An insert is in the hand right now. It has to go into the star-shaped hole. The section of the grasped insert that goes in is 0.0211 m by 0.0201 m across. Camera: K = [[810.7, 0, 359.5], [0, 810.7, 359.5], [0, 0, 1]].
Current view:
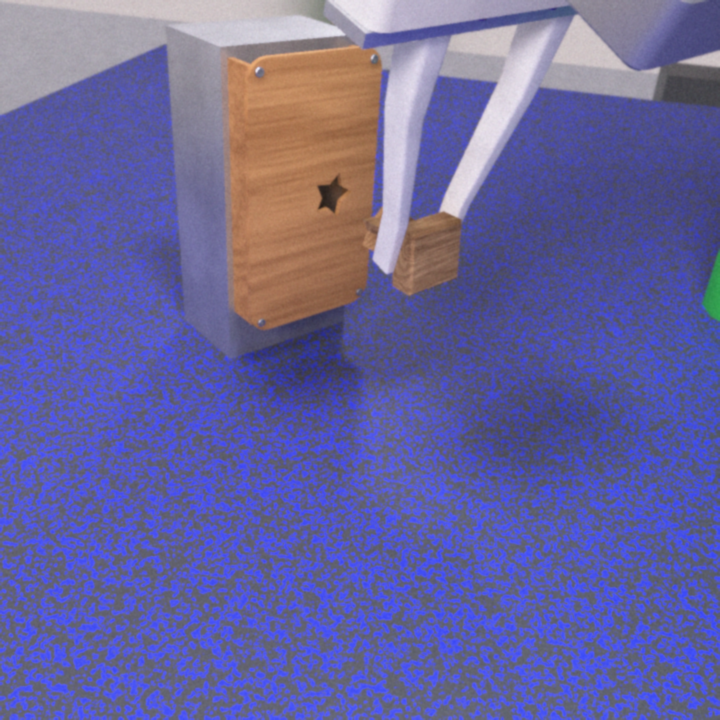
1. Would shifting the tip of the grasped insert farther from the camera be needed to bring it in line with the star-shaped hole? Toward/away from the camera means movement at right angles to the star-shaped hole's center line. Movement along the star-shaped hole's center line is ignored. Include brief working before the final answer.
Tip at (376, 226), star-shaped hole at (332, 195)
Gap along the axis ≈ 29.8 mm
Pushed straight in, it lands at (337, 205)
Its miss has a component of 8.8 px farther from the camera
Scale that way ≈ 1.52 px/mm
Offset = 8.8 / 1.52 = 5.8 mm
Final answer: No
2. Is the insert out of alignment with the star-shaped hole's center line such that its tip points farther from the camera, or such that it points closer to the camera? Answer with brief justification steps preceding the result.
Tip at (376, 226)
30 mm back along its center line: (418, 248)
If it were straight, that would be at (418, 249)
The difference has a component of 1.3 px closer to the camera
At about 1.48 px/mm, that's 1.3 / 1.48 = 0.9 mm
Its back end leans asin(0.9 / 30) = 2° that way, so its tip points farther from the camera
Final answer: Farther
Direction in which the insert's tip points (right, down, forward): [-0.60, -0.44, 0.67]
